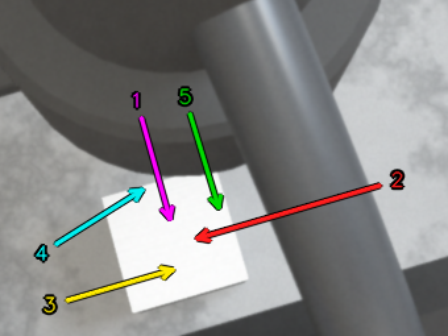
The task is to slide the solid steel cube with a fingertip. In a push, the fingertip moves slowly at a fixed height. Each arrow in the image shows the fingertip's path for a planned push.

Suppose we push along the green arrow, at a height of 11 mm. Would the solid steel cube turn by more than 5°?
Yes
